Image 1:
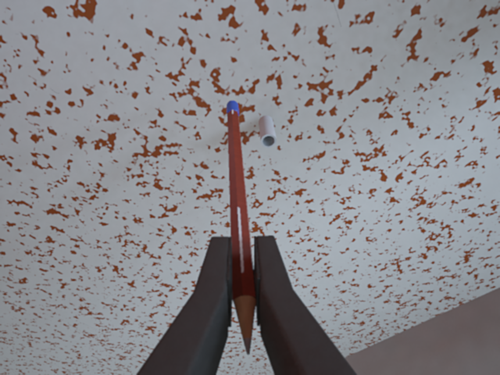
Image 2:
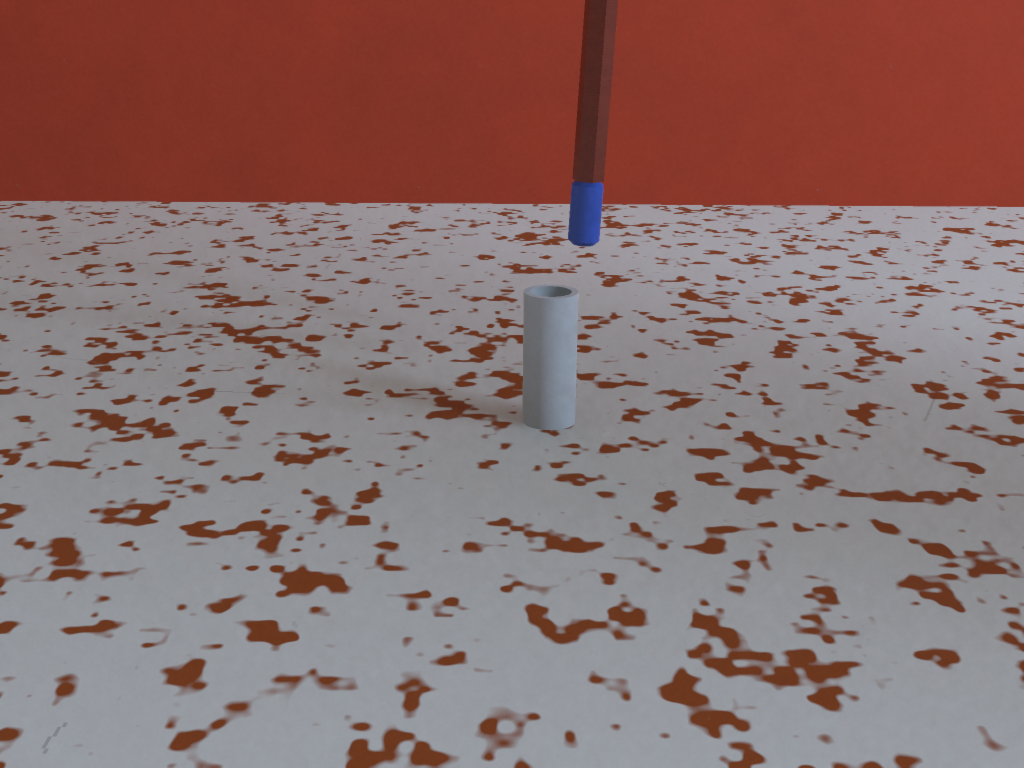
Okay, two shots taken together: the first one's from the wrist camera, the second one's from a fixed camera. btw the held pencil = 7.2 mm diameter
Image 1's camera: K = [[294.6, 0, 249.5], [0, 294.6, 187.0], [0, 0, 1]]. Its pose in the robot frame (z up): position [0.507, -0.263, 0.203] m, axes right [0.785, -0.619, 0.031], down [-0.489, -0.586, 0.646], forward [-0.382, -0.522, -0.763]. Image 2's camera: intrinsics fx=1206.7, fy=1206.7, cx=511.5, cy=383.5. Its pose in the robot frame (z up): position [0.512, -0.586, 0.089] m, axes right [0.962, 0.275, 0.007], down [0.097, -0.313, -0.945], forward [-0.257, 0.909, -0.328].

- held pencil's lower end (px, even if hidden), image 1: (232, 105)
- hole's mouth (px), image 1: (268, 141)
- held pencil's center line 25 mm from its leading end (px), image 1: (233, 123)
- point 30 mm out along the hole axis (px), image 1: (272, 167)
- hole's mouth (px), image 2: (551, 291)
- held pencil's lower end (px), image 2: (583, 243)
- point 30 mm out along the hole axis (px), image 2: (553, 139)
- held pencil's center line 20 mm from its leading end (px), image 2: (589, 155)
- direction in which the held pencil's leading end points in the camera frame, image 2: [-0.05, 0.94, 0.34]
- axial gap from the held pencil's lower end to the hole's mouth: 2 mm
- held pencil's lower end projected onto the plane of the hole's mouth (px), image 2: (583, 251)
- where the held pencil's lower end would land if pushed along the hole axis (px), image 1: (232, 103)

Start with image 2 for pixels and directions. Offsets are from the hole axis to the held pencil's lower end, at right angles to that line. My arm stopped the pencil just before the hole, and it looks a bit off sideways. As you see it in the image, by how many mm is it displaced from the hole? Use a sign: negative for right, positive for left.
-7 mm

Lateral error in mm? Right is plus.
7 mm

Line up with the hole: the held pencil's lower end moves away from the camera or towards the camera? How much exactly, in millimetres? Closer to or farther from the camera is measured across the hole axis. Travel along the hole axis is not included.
36 mm towards

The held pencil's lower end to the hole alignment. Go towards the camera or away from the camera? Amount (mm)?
36 mm towards

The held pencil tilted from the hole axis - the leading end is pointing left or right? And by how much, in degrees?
2.7° left

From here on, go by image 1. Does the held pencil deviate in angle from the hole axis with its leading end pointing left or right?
left

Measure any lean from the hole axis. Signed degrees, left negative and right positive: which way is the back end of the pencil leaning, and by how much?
+2.5°
